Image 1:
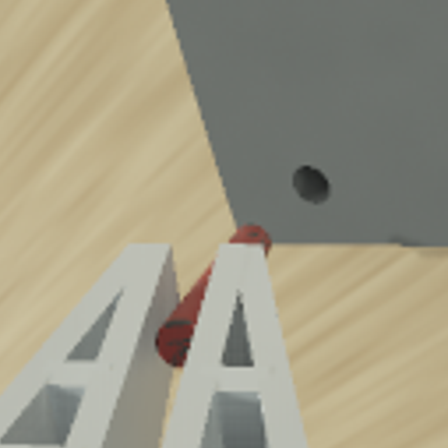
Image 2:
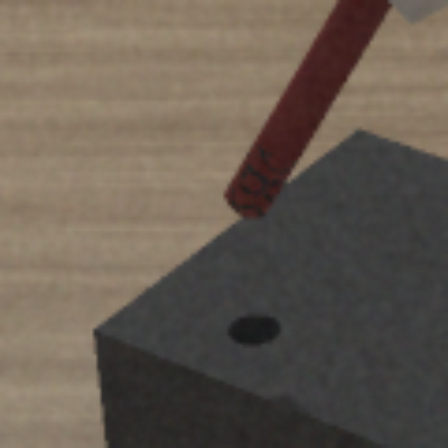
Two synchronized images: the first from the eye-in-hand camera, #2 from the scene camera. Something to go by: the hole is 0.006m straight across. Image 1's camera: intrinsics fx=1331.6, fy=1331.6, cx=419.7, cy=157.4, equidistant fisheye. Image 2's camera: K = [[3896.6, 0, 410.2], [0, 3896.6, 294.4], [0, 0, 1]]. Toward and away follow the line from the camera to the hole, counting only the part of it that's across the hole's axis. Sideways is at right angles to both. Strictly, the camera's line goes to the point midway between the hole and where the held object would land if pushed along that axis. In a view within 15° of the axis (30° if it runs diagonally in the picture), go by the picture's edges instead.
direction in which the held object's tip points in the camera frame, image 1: [0.03, -0.15, 0.99]
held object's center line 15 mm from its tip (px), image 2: [304, 103]
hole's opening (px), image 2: [254, 329]
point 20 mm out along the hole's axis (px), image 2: [242, 179]
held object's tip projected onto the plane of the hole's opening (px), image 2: [254, 329]
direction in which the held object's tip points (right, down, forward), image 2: [-0.45, 0.71, 0.54]
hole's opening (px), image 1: [311, 185]
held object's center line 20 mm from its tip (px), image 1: [226, 279]
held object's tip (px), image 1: [251, 243]
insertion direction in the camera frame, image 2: [0.04, 0.82, 0.56]
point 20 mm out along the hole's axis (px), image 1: [239, 256]
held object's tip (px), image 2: [244, 204]
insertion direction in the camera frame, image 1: [0.40, -0.45, 0.80]
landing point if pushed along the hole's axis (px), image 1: [310, 184]
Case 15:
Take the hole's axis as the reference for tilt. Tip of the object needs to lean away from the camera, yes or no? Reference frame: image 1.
No
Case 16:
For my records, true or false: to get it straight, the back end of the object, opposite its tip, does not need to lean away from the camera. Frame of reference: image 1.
False
